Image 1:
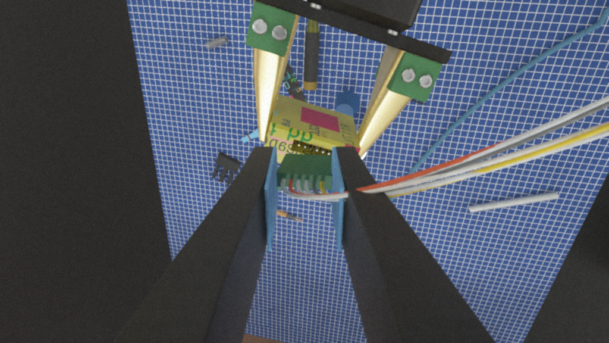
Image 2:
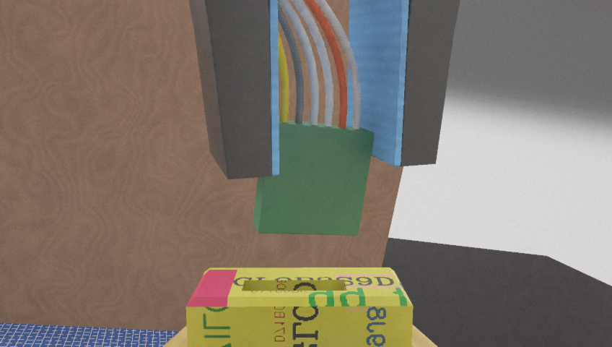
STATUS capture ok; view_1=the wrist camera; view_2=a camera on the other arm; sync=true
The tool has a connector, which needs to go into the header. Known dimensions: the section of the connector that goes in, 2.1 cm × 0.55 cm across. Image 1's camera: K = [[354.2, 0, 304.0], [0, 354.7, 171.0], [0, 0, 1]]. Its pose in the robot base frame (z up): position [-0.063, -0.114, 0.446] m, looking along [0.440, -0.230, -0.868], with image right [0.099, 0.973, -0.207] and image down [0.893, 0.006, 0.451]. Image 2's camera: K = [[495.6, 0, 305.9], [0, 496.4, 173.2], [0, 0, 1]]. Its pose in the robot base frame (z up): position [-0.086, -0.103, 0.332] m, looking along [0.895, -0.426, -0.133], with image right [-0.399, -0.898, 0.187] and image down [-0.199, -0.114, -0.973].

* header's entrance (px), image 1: [314, 151]
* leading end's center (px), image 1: [309, 160]
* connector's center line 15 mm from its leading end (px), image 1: [304, 174]
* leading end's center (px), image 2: [305, 230]
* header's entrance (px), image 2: [294, 285]
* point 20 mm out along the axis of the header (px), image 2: [294, 190]
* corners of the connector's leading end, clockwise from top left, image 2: [252, 224], [347, 227], [357, 236], [258, 233]
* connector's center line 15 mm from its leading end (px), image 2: [315, 158]
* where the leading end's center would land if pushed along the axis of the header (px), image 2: [305, 286]
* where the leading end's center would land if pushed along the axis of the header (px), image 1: [309, 148]
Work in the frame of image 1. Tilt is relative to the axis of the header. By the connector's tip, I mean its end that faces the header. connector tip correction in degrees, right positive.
-6
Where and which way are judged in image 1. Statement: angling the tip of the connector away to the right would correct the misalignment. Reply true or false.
false
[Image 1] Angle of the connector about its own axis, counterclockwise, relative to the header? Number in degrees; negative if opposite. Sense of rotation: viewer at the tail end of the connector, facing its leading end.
+17
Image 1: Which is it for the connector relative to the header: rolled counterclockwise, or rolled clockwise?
counterclockwise
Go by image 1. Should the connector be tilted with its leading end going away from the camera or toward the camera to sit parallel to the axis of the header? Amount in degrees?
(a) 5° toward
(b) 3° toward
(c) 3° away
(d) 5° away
a
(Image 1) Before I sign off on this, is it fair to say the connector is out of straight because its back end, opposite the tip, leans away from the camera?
No
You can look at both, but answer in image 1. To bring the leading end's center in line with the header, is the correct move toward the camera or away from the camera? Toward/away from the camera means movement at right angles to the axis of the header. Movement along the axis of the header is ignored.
away
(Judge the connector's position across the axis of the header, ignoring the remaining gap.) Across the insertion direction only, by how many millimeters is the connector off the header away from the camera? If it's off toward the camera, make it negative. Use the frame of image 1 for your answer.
-1.5 mm
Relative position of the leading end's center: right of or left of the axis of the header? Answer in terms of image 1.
left
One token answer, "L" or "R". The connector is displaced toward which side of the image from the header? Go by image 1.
L
